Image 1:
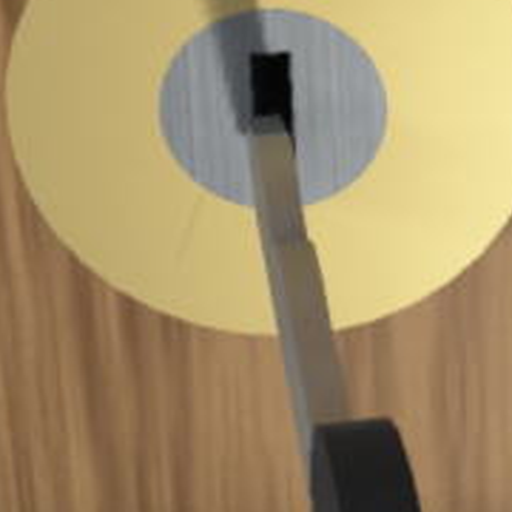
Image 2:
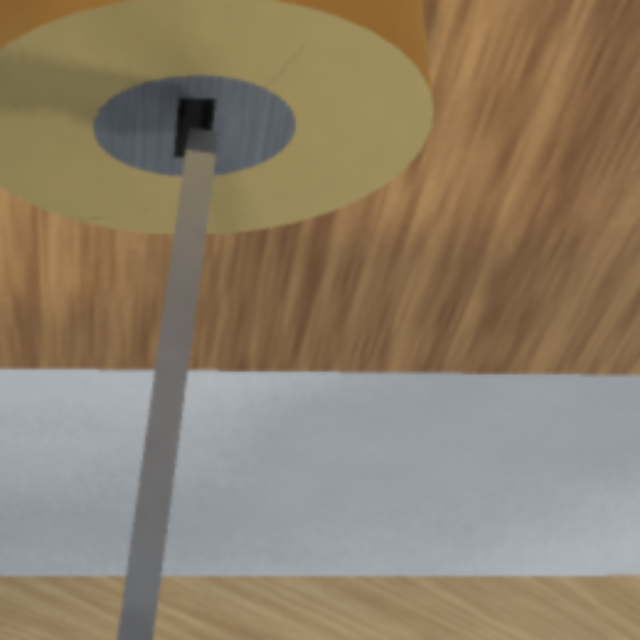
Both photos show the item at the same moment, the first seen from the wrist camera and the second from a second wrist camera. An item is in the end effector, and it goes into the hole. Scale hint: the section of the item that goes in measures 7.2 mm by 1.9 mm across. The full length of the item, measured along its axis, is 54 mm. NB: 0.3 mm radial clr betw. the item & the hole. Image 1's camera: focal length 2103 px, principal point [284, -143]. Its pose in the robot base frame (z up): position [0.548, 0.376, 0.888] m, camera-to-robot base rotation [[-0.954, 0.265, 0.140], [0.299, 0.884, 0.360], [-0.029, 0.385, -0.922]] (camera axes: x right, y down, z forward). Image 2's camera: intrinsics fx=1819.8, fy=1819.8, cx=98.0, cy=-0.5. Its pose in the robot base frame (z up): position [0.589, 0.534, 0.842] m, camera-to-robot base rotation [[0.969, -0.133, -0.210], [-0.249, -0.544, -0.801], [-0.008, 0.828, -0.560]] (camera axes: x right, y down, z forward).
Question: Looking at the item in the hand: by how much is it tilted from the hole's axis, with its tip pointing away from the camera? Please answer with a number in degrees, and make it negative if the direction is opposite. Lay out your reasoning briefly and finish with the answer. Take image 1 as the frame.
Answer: If it were straight, the item would be seen about 30° from end-on
It's seen about 29° from end-on
Its back end leans 30 - 29 = 1° closer to the camera, so its tip points farther from the camera
Answer: 1
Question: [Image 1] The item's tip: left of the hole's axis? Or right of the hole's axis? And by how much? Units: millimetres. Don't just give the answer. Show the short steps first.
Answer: Tip at [263, 133], hole at [273, 111]
Gap along the axis ≈ 1.2 mm
Pushed straight in, it lands at [264, 122]
Its miss has a component of 7.7 px left
Scale that way ≈ 17.34 px/mm
Offset = 7.7 / 17.34 = 0.4 mm
Answer: Left, 0.4 mm
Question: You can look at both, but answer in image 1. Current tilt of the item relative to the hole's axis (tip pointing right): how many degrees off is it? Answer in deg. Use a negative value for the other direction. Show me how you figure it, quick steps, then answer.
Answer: Tip at [263, 133]
30 mm back along its center line: [333, 464]
If it were straight, that would be at [237, 477]
The difference has a component of 94.2 px right
At about 22.71 px/mm, that's 94.2 / 22.71 = 4.1 mm
Its back end leans asin(4.1 / 30) = 8° that way, so its tip points left
Answer: -8
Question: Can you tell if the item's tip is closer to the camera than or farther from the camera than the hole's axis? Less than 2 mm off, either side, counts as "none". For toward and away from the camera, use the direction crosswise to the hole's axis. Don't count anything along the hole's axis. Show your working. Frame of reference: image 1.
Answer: Image 1: tip at [263, 133], hole at [273, 111]
Image 2: tip at [203, 138], hole at [194, 127]
Let g be the gap along the axis, d the offset away from image 1's camera, and s the offset to the right in image 1
s ≈ -0.4 mm
In image 1 it looks 1.3 mm out along the axis: 0.49 g + 0.87 d = 1.3
In image 2 it looks 0.7 mm out along the axis: 0.87 g - 0.49 d - 0.09 s = 0.7
Solving: g = 1.2 mm, d = 0.8 mm
Answer: none
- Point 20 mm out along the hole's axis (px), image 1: [259, 314]
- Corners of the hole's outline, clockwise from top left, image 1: [248, 52], [290, 51], [296, 168], [255, 169]
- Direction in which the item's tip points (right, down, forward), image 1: [-0.11, -0.36, 0.92]
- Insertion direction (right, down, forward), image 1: [0.03, -0.39, 0.92]
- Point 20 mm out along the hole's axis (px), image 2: [201, 421]
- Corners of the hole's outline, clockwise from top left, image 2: [178, 97], [216, 97], [209, 156], [173, 156]
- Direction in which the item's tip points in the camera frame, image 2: [0.15, -0.83, 0.54]
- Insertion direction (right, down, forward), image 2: [0.01, -0.83, 0.56]
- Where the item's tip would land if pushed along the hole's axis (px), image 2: [203, 122]
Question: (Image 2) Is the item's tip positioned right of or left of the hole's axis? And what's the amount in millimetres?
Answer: Right, 0.6 mm
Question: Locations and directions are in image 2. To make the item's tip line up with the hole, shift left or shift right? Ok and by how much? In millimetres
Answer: Left, 0.6 mm
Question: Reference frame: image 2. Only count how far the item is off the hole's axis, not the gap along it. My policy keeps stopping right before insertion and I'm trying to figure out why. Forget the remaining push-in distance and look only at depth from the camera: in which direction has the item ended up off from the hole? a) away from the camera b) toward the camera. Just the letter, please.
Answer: b
